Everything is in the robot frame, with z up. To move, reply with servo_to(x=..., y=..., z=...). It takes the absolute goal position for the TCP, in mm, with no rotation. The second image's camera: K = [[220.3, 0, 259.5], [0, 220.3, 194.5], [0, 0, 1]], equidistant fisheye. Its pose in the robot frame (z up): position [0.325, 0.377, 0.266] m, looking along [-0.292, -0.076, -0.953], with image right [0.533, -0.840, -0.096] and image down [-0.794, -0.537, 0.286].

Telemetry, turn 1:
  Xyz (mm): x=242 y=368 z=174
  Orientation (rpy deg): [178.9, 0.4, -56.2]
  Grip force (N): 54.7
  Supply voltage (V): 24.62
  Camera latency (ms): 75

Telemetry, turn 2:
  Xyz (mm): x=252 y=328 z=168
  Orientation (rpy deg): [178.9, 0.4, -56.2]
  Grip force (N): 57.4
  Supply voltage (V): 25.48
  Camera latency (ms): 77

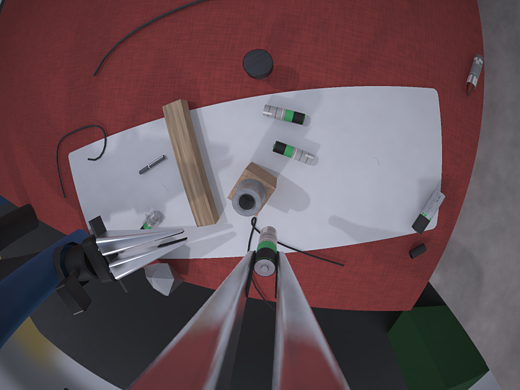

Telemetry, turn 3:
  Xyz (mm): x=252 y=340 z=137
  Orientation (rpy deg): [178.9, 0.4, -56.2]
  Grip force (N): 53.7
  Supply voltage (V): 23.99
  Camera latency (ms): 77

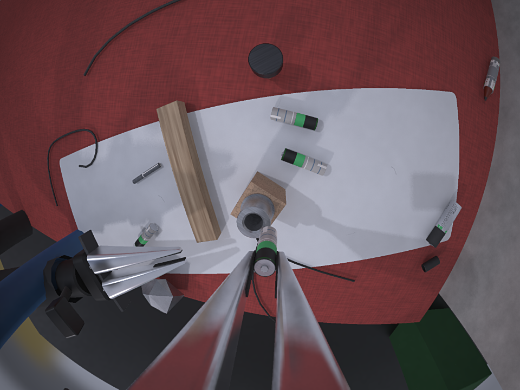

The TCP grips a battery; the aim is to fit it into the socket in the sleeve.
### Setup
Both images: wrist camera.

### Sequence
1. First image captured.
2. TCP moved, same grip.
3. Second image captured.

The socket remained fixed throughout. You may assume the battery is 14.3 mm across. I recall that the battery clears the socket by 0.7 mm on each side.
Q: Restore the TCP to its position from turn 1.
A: servo_to(x=242, y=368, z=174)
